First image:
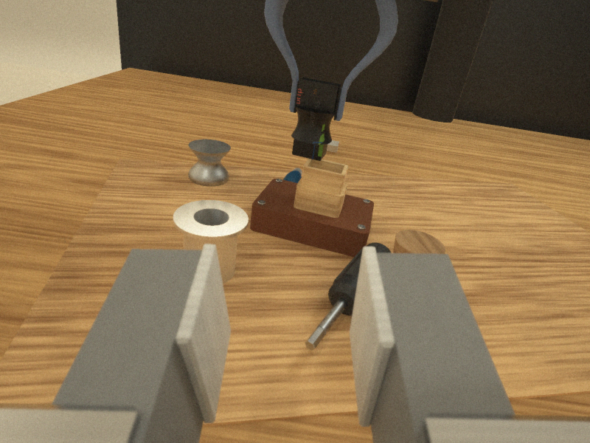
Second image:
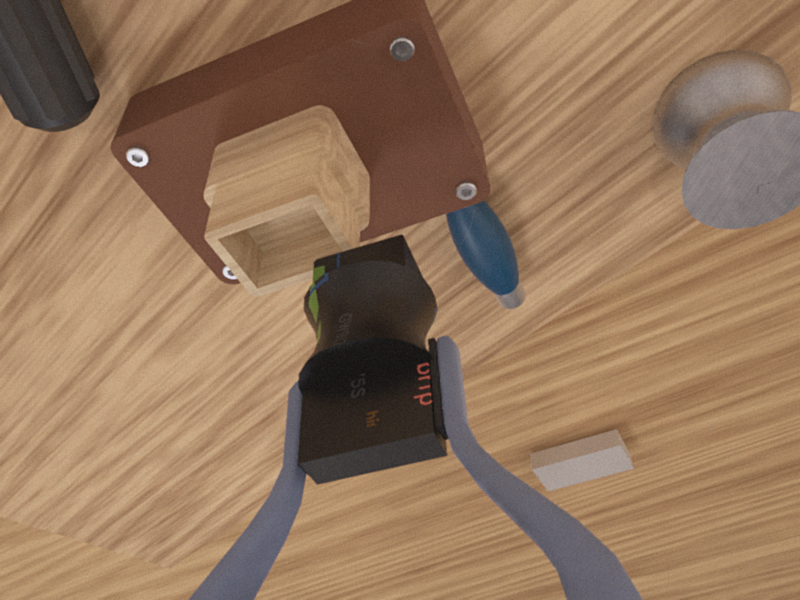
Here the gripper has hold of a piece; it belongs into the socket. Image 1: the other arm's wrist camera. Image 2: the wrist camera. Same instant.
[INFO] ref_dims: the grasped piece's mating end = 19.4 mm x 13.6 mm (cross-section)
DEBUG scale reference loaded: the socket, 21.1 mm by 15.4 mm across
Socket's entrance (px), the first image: [326, 165]
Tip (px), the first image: [309, 155]
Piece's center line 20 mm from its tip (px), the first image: [313, 124]
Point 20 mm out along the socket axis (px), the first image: [332, 134]
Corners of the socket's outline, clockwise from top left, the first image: [312, 158], [344, 165], [341, 173], [307, 166]
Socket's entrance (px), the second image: [283, 249]
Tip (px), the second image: [370, 268]
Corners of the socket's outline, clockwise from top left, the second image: [217, 239], [312, 205], [347, 258], [257, 288]
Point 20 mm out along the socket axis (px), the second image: [274, 322]
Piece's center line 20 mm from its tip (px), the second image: [371, 341]
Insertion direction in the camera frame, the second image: [-0.03, -0.72, 0.69]
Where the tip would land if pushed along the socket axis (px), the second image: [370, 267]
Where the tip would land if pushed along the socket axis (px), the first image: [308, 155]

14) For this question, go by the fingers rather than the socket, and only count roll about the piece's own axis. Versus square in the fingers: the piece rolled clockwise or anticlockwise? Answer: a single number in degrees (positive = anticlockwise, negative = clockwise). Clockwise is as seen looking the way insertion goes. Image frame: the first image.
-4

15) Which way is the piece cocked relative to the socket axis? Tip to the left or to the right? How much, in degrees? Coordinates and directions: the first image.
1 degree right

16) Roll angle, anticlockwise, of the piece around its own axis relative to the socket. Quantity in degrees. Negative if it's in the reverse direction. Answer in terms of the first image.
-3

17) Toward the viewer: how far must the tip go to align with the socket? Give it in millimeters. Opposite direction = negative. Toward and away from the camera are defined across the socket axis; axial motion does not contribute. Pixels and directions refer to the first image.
13.7

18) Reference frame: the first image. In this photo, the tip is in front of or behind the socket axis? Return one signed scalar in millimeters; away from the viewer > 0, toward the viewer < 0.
13.7

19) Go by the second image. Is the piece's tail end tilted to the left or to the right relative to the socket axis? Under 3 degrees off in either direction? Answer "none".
none

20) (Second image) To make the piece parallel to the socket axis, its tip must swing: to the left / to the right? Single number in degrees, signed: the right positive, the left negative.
1
